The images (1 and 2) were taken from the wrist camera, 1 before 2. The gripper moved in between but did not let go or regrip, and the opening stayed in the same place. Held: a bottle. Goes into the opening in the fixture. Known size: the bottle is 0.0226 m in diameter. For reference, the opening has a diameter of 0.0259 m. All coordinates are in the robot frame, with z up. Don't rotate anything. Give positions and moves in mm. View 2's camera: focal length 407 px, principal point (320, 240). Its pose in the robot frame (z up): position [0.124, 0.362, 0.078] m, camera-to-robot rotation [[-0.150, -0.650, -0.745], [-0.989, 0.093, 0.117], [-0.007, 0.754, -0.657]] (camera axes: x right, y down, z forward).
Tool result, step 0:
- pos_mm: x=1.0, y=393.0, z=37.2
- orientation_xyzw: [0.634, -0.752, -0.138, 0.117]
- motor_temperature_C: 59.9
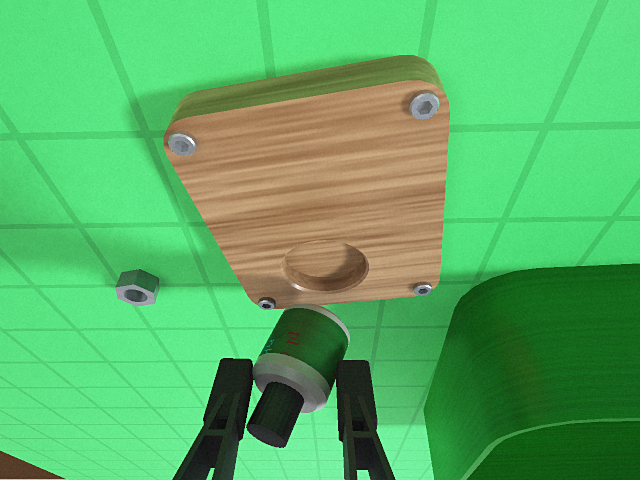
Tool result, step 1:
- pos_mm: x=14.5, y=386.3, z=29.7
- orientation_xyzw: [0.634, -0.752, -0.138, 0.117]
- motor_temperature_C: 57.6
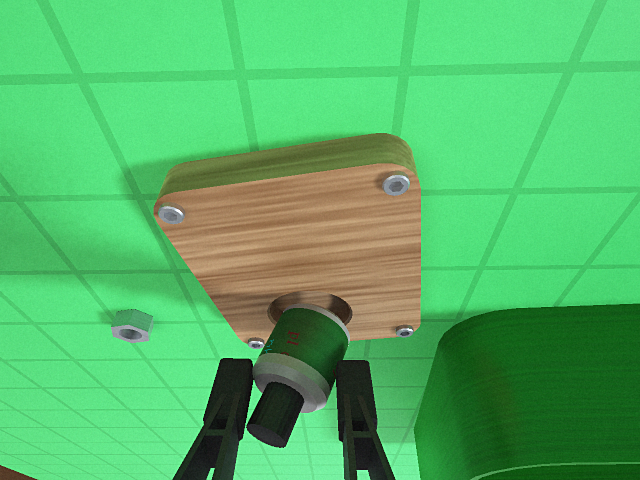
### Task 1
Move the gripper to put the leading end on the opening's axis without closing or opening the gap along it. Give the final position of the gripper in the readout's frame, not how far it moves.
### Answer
x=14.3, y=388.9, z=29.7
